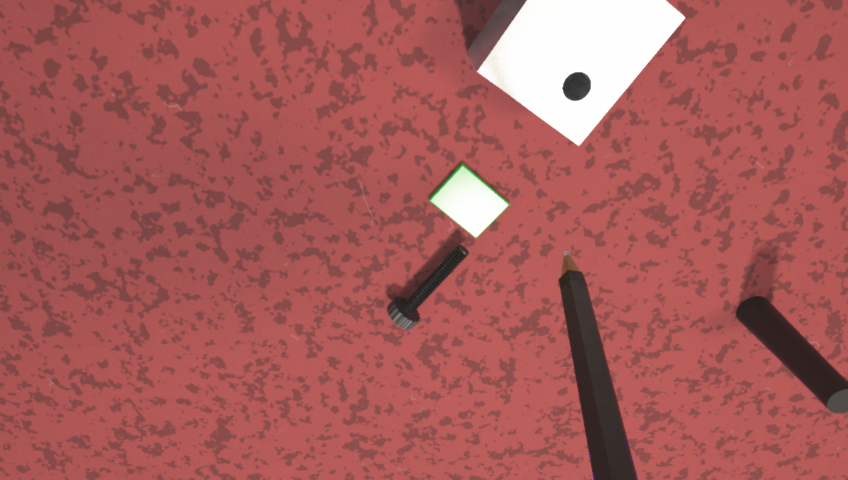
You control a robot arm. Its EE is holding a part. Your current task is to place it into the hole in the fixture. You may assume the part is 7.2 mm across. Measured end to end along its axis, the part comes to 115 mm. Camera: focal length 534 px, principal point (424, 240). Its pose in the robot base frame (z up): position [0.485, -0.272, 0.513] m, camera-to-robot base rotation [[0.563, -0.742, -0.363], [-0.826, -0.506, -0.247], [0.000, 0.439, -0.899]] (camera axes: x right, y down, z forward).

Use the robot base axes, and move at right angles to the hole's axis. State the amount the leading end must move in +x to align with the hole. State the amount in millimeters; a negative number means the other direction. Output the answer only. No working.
+37.2
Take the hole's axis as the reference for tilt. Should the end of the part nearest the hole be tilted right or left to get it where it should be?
left
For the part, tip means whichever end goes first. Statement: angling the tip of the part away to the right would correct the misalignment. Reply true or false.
false
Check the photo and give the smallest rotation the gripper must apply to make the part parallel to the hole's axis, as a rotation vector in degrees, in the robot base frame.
[6, 5, 0]
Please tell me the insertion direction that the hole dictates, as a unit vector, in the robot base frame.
[0.00, 0.00, -1.00]
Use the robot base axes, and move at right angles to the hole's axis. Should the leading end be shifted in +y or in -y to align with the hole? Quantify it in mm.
22.3 mm +y
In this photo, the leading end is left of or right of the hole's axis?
left
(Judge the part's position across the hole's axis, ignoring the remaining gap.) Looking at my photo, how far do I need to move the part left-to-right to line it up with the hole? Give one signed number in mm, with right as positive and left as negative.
+2.6 mm
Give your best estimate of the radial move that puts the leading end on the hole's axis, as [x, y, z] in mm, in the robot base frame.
[37.2, 22.3, 0.0]
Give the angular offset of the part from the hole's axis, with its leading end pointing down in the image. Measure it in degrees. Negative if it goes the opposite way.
-1
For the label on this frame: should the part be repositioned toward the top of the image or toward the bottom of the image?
Top
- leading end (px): (565, 251)
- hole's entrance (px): (576, 86)
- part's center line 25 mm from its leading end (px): (576, 298)
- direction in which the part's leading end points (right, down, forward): [0.13, -0.45, 0.88]
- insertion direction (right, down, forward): [0.00, -0.44, 0.90]
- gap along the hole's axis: 18.7 mm
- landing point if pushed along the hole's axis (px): (551, 224)
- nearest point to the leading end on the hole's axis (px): (595, 99)
